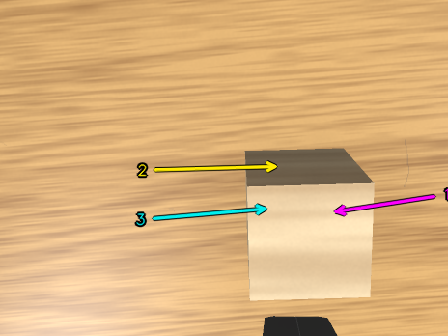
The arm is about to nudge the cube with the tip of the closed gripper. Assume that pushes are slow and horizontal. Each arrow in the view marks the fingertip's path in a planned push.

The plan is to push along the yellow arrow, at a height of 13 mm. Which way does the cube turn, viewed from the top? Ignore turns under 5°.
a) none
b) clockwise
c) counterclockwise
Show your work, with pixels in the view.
The push goes from (155, 169) to (275, 166).
In the view, it goes mostly right.
The center of mass is at (301, 216).
The push's line passes above the center of mass.
Pushing right, above the center of mass, turns it clockwise.
Answer: b
